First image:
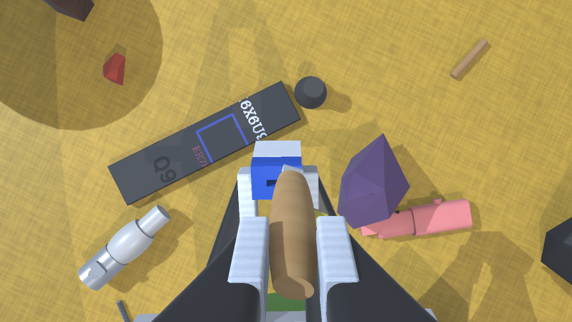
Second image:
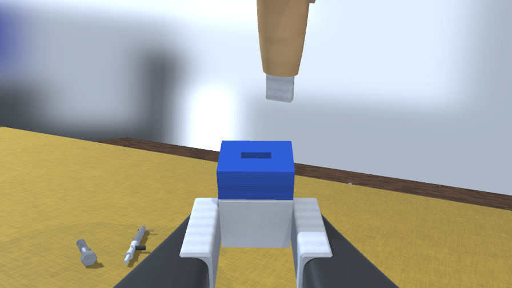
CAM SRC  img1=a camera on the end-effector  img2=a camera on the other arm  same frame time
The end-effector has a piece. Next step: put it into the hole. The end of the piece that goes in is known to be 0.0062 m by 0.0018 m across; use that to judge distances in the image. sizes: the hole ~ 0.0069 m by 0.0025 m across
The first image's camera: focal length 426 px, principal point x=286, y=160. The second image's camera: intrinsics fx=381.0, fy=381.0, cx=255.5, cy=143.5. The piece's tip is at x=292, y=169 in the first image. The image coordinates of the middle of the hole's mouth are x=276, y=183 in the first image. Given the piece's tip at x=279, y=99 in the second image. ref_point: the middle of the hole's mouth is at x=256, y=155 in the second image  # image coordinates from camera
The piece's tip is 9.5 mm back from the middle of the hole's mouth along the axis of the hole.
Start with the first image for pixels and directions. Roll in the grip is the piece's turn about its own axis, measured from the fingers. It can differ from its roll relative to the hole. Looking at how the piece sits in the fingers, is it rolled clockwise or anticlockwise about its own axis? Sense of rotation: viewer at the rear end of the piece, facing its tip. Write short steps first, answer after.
Across its tip, its midline runs from x=282, y=166 to x=302, y=172
Square in the fingers, that would run from x=282, y=169 to x=302, y=169
So it's rolled about 18° clockwise
So: clockwise
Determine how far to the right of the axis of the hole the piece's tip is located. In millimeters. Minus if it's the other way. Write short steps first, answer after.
Tip at x=292, y=169, hole at x=276, y=183
Gap along the axis ≈ 9.5 mm
Pushed straight in, it lands at x=292, y=157
Its miss has a component of 15.1 px to the right
Scale that way ≈ 3.05 px/mm
Offset = 15.1 / 3.05 = 5.0 mm
So: 5.0
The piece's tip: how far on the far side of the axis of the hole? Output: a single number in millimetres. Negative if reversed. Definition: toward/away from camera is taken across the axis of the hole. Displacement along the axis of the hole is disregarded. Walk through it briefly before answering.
The first image: tip at x=292, y=169, hole at x=276, y=183
The second image: tip at x=279, y=99, hole at x=256, y=155
Let g be the gap along the axis, d the offset away from the first image's camera, and s the offset to the right in the first image
s ≈ 4.9 mm
In the first image it looks -4.5 mm out along the axis: 0.45 g + 0.89 d - 0.03 s = -4.5
In the second image it looks 13.1 mm out along the axis: 0.83 g - 0.56 d - 0.04 s = 13.1
Solving: g = 9.5 mm, d = -9.7 mm
So: -9.7
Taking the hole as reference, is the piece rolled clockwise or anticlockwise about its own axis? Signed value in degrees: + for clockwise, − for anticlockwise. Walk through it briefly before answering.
Across its tip, its midline runs from x=282, y=166 to x=302, y=172
Matched to the hole, that would run from x=282, y=169 to x=302, y=169
So it's rolled about 18° clockwise
So: 18
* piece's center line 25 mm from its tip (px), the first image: x=292, y=210
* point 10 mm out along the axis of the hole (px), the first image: x=275, y=197
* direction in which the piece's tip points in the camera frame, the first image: [0.01, -0.40, 0.92]
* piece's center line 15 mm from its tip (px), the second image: x=281, y=36
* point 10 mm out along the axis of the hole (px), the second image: x=255, y=116
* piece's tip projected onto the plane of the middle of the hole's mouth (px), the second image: x=278, y=134
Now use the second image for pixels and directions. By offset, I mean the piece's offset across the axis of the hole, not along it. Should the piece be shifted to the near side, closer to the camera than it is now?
Yes
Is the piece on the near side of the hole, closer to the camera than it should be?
No
